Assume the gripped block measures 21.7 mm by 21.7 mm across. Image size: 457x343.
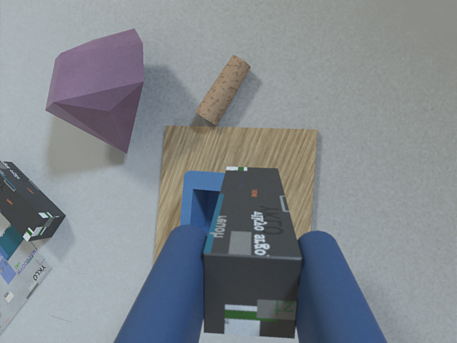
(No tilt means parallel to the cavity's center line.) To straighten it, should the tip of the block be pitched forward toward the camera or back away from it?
The tip should be pitched forward toward the camera.
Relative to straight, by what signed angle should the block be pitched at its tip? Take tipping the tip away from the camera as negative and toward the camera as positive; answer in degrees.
+9°
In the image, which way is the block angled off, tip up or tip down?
Tip up
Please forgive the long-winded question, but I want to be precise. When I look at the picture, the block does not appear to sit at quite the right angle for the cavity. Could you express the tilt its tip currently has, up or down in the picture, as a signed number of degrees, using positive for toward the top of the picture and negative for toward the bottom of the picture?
+21°
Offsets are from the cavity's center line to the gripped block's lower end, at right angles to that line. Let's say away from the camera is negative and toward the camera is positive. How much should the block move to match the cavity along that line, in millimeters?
-31.4 mm
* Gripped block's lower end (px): [251, 191]
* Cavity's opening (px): [211, 212]
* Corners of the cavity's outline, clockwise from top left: [192, 188], [234, 192], [230, 237], [189, 232]
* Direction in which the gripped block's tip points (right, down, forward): [0.07, -0.28, 0.96]
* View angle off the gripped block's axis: 20°
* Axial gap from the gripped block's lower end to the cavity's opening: 32.7 mm
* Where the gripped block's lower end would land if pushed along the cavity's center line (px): [264, 190]
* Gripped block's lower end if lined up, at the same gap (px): [187, 217]
